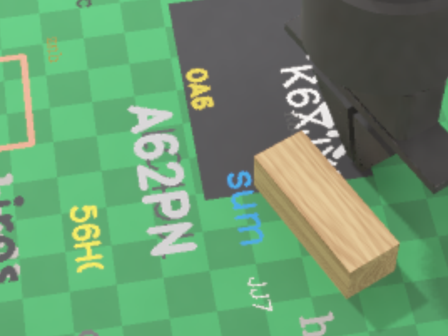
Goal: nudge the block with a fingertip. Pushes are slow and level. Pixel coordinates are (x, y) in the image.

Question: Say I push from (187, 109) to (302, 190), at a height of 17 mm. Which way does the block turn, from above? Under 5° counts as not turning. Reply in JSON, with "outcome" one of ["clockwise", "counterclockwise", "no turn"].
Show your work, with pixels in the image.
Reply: In the image, it goes mostly right.
The center of mass is at (323, 213). Projected to the push's height, it's at (324, 206).
The push's line passes through the center of mass.
Pushing right, through the center of mass, slides it with almost no turn.
Answer: {"outcome": "no turn"}
